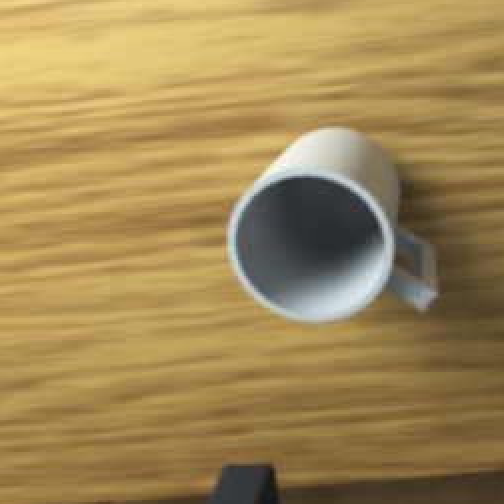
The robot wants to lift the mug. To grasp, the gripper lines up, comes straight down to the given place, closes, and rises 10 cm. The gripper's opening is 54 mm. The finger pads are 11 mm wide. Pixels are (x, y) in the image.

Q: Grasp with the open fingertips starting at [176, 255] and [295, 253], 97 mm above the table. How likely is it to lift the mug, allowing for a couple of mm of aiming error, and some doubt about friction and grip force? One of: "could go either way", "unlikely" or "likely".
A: could go either way
